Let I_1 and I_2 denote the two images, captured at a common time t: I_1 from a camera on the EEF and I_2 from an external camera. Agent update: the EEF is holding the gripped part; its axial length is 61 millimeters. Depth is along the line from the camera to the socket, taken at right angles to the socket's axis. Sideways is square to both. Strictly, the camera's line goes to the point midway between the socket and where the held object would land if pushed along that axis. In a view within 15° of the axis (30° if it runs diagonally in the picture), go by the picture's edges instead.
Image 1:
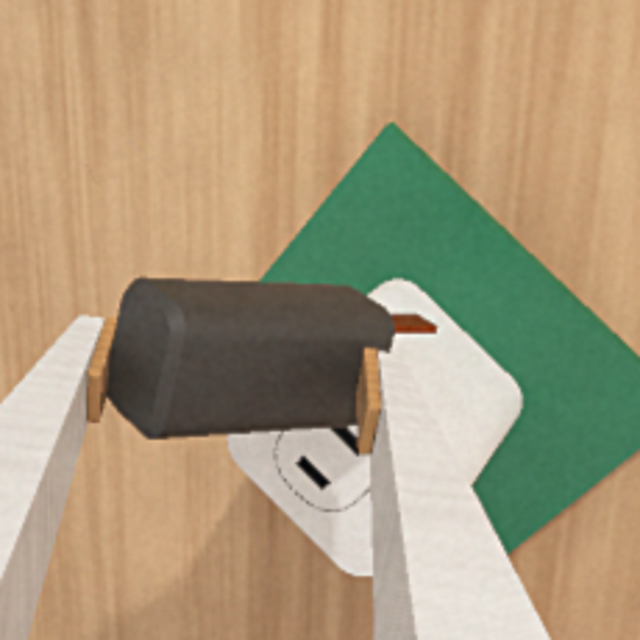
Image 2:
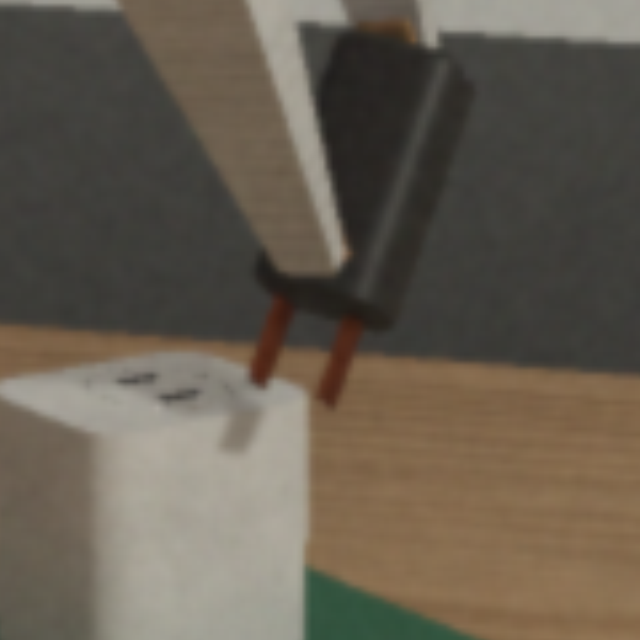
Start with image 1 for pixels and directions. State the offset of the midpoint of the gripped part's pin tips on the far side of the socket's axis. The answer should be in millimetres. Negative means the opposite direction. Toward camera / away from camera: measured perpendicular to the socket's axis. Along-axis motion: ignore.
-35.1

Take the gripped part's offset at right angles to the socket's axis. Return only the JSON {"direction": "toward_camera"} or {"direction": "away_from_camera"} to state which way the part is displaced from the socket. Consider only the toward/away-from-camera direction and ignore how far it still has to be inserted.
{"direction": "toward_camera"}

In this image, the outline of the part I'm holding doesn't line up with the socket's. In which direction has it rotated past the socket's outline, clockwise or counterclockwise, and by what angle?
Counterclockwise, 29°.

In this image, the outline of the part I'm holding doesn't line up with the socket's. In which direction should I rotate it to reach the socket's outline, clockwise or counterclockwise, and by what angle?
Clockwise, 29°.

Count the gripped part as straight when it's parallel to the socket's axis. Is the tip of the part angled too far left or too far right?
Too far right

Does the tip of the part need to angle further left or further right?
Further left
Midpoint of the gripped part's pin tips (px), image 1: [417, 354]
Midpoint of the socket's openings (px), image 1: [330, 455]
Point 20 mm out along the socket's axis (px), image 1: [289, 497]
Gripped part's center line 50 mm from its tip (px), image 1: [195, 357]
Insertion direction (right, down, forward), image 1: [0.44, -0.33, 0.84]
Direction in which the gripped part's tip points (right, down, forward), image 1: [0.79, -0.01, 0.61]
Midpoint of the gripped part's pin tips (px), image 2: [290, 394]
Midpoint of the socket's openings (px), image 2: [158, 387]
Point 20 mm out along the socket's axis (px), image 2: [157, 275]
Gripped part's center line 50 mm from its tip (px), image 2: [388, 115]
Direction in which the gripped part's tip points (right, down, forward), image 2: [-0.32, 0.94, -0.14]
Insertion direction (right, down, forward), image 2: [-0.04, 0.95, 0.31]
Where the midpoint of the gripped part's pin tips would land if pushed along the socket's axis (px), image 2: [290, 432]
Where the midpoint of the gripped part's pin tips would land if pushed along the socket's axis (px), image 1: [429, 343]
